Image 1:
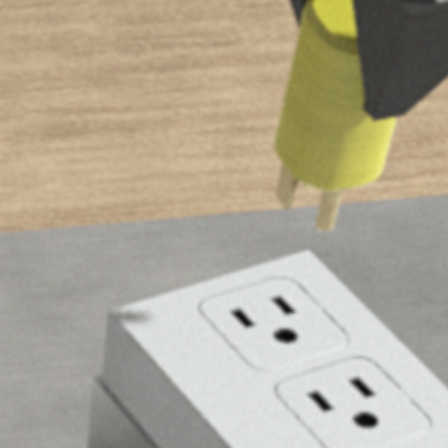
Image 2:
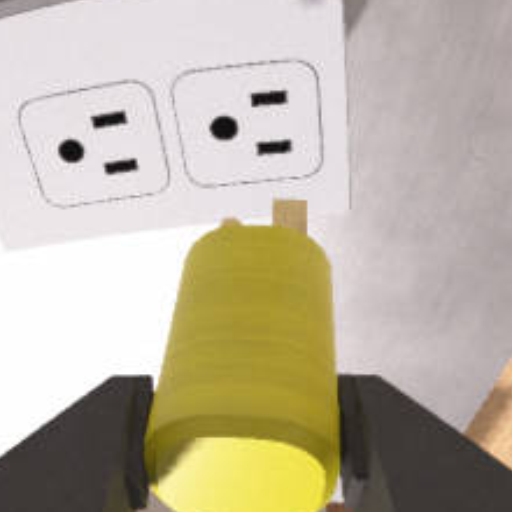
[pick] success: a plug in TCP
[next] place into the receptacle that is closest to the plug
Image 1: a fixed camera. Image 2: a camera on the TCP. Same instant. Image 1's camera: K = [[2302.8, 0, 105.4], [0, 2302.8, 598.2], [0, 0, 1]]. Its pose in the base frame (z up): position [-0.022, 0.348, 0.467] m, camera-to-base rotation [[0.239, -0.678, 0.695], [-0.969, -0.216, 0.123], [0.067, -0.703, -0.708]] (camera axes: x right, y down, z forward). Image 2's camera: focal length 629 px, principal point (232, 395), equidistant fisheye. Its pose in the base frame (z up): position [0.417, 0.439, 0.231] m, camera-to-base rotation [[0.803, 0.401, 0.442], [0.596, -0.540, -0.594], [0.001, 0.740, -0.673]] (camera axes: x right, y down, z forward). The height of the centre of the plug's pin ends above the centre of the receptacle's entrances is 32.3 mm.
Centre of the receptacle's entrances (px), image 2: (249, 125)
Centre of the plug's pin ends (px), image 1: (313, 212)
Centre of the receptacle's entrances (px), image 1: (273, 322)
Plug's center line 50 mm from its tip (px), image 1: (354, 47)
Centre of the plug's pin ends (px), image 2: (261, 227)
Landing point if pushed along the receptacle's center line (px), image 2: (256, 155)
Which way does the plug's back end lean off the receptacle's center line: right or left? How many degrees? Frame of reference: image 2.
Left, 5°
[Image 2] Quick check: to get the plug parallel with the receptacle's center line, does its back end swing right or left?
Right
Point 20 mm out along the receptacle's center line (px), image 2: (251, 163)
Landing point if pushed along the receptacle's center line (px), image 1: (297, 312)
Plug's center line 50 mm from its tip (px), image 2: (244, 432)
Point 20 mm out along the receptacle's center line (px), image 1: (282, 260)
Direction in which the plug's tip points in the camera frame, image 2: [0.08, -0.76, 0.65]
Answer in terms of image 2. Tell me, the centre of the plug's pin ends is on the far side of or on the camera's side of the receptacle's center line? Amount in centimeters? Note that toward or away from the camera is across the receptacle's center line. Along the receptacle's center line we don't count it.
Far side, 0.80 cm
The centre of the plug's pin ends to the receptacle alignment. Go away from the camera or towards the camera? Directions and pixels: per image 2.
Towards
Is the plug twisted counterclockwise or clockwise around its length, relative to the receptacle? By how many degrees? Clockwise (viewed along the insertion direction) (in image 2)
Clockwise, 7°
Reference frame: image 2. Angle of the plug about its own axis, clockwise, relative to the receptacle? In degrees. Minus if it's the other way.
7
